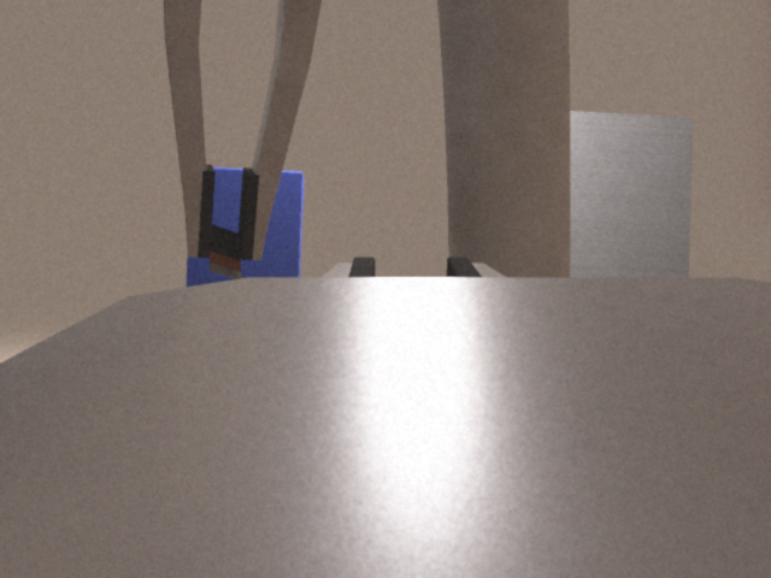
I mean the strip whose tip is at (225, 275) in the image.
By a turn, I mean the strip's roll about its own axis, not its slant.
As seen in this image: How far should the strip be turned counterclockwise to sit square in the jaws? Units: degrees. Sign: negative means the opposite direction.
24
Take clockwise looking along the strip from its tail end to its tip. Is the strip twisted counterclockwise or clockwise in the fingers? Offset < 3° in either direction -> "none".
counterclockwise
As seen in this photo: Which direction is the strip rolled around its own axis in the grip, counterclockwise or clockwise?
clockwise
